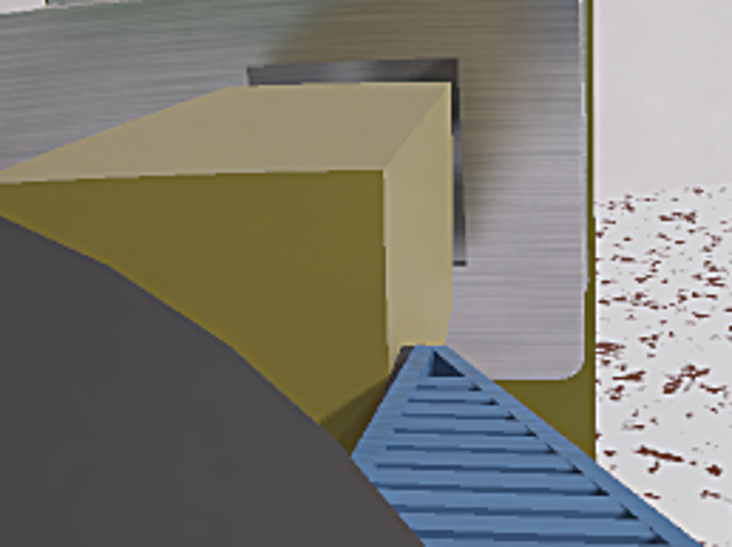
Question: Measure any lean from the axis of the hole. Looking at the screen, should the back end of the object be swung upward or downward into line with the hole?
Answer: downward

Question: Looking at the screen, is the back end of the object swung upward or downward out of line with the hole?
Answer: upward

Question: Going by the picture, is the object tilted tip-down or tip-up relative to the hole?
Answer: tip-down

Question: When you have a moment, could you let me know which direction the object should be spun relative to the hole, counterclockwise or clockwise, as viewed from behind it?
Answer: Counterclockwise

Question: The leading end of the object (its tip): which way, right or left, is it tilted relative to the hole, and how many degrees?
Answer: Left, 4.2°

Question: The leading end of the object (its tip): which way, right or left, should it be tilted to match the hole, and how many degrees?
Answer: Right, 4.2°

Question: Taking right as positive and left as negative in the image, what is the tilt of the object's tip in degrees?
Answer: -4.2°

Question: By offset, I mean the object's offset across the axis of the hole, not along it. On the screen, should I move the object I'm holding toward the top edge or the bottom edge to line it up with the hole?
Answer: top

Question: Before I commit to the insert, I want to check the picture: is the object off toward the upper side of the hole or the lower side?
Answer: It's off toward the lower side in the picture.
